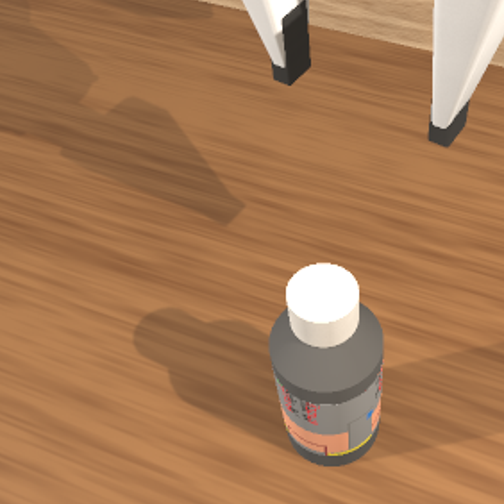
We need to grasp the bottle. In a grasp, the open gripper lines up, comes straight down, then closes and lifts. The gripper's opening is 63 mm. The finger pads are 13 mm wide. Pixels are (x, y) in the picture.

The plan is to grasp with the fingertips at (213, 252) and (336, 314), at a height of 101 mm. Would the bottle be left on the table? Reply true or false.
true
